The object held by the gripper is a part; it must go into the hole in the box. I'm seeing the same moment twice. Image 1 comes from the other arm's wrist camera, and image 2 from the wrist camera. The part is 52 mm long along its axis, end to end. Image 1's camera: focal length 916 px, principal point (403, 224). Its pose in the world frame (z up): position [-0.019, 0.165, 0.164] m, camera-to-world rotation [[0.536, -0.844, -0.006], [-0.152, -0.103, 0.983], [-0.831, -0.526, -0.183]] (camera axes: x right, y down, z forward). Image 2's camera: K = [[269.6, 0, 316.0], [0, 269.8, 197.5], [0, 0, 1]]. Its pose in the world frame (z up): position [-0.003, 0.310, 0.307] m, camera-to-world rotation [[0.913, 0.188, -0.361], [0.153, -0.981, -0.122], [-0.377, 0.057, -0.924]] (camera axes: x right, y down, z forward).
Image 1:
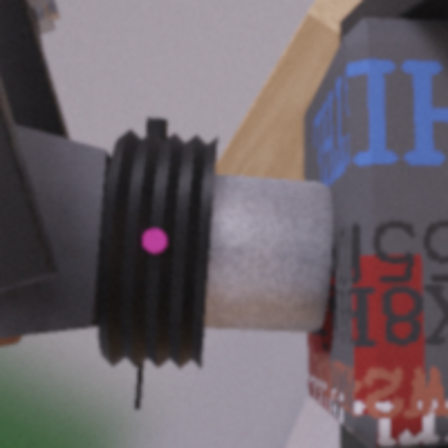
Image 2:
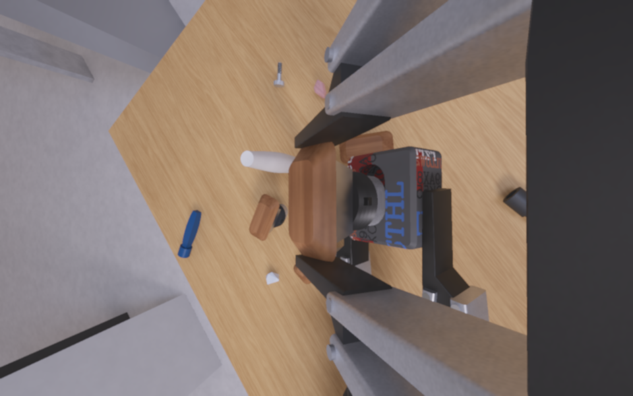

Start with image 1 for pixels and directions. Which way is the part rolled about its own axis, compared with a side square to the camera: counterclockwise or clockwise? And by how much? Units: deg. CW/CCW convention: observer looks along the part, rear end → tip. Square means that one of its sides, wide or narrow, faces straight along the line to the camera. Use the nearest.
Counterclockwise, 3°

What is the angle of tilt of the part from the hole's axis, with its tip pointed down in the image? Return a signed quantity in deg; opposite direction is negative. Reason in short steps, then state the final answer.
Tip at (319, 259)
30 mm back along its center line: (97, 245)
If it were straight, that would be at (96, 263)
The difference has a component of 17.7 px up in the image
At about 7.43 px/mm, that's 17.7 / 7.43 = 2.4 mm
Its rear end leans asin(2.4 / 30) = 5° that way, so its tip points down in the image
So: 5

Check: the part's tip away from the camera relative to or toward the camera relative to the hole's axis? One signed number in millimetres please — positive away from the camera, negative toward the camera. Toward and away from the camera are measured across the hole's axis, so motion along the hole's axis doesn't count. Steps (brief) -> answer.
Image 1: tip at (319, 259), hole at (320, 278)
Image 2: tip at (371, 200), hole at (369, 189)
Let g be the gap along the axis, d the offset away from image 1's camera, and s the offset downward in image 1
s ≈ -2.8 mm
In image 1 it looks 0.1 mm out along the axis: 0.99 g + 0.12 d = 0.1
In image 2 it looks 6.6 mm across the axis (down is positive): -1.0 d = 6.6
Solving: g = 0.9 mm, d = -6.6 mm
So: -6.6

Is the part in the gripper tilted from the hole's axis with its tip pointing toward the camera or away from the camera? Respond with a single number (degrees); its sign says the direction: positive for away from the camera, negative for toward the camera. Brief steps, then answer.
If it were straight, the part would be seen about 83° from end-on
It's seen about 84° from end-on
Its rear end leans 84 - 83 = 1° away from the camera, so its tip points toward the camera
So: -1
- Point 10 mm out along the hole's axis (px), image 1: (252, 279)
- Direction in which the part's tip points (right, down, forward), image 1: [0.98, 0.07, 0.20]
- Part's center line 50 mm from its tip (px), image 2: (304, 201)
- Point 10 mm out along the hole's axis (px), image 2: (357, 189)
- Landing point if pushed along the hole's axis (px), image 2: (372, 200)
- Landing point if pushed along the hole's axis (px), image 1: (325, 259)
